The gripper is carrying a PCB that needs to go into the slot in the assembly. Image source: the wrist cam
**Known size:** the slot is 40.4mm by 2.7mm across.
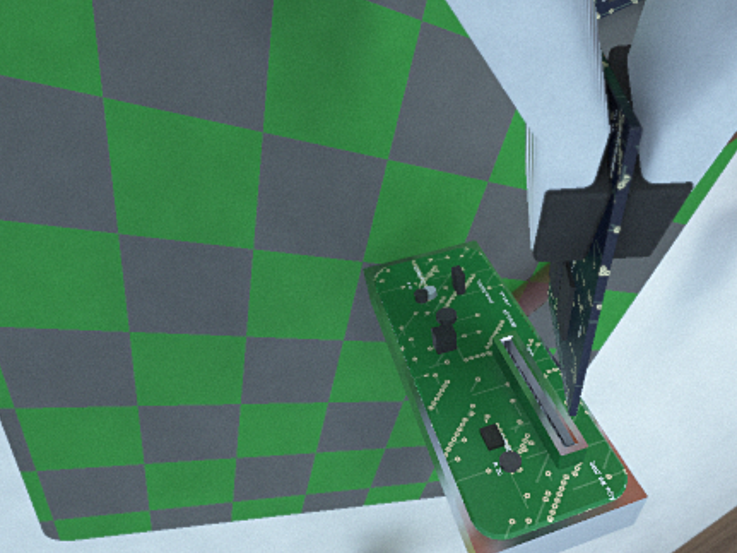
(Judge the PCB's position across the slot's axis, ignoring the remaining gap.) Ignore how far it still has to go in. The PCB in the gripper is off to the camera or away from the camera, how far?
To the camera, 4.6 mm.
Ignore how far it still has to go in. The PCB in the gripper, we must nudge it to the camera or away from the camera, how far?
Away from the camera, 4.6 mm.
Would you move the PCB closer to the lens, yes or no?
No
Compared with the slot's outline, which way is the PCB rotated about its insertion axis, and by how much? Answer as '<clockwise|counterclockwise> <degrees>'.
clockwise 20
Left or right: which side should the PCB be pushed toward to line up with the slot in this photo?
left
